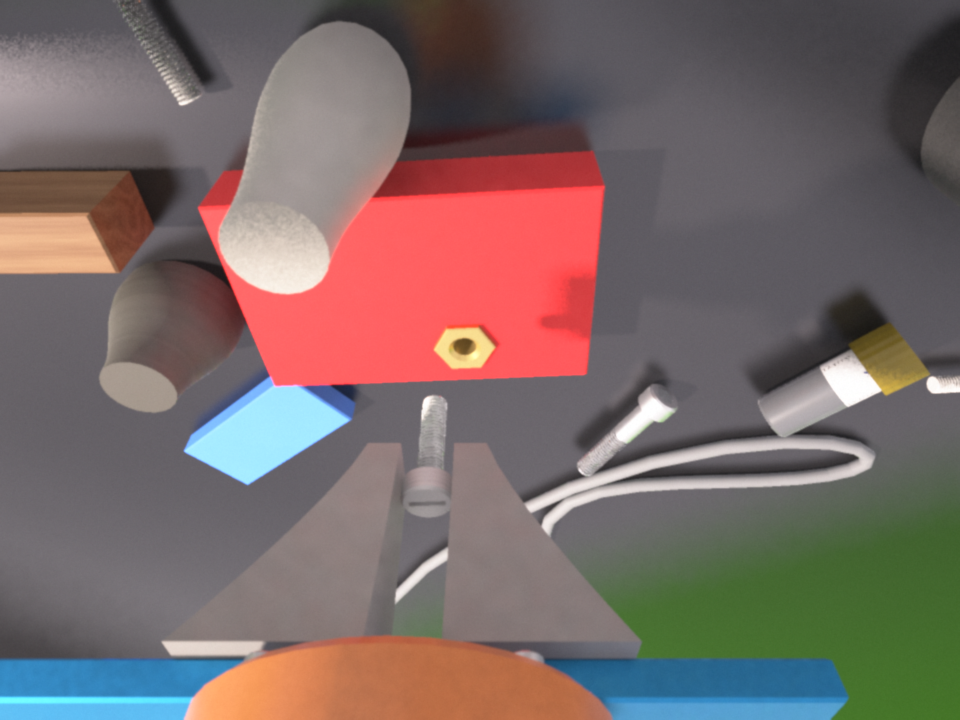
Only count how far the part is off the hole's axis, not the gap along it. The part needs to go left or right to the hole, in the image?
Right

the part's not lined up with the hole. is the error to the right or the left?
to the left

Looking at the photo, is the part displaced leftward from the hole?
Yes

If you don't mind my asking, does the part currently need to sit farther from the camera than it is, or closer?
farther

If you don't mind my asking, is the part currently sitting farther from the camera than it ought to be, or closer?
closer

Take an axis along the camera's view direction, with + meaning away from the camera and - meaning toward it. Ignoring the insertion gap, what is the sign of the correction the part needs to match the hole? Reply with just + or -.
+
